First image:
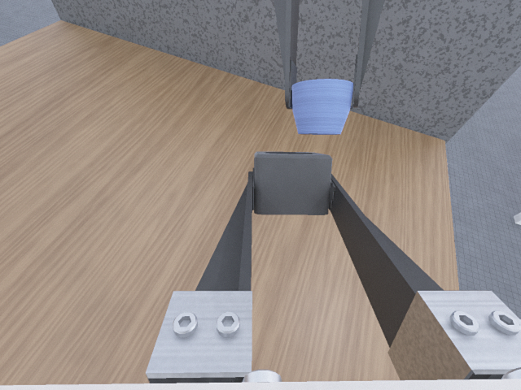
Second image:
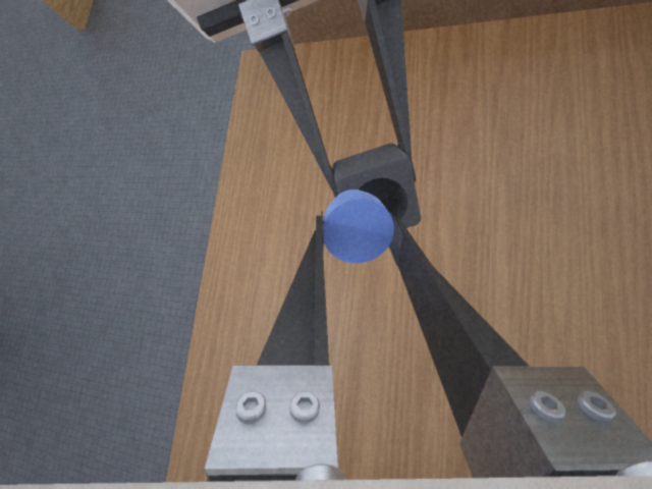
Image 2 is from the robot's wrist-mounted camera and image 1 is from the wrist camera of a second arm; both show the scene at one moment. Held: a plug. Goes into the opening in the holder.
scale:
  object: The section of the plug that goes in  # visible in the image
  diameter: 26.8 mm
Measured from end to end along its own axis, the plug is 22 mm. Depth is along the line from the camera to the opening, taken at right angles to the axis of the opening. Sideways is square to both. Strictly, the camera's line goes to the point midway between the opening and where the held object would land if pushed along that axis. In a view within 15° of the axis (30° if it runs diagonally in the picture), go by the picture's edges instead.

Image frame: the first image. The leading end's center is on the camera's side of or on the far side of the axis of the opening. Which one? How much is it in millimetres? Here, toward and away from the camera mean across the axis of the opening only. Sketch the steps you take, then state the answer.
The first image: leading end at [319, 134], opening at [289, 152]
The second image: leading end at [352, 211], opening at [379, 205]
Let g be the gap along the axis, d the offset away from the first image's camera, and s the offset to the right in the first image
s ≈ 14.1 mm
In the first image it looks 9.4 mm out along the axis: 1.0 g + 0.04 d = 9.4
In the second image it looks -3.1 mm out along the axis: 0.42 g + 0.85 d - 0.33 s = -3.1
Solving: g = 9.5 mm, d = -2.9 mm
Answer: 2.9 mm to the camera's side
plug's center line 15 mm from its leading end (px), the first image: [321, 102]
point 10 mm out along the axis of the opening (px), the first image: [290, 133]
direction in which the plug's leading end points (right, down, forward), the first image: [-0.02, 0.98, 0.21]
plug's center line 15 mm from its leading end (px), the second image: [356, 225]
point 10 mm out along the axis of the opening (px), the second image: [383, 213]
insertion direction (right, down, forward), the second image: [-0.03, -0.49, 0.87]
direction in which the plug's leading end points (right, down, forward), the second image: [-0.03, -0.49, 0.87]
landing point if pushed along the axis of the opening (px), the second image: [350, 203]
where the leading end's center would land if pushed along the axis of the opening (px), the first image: [317, 153]
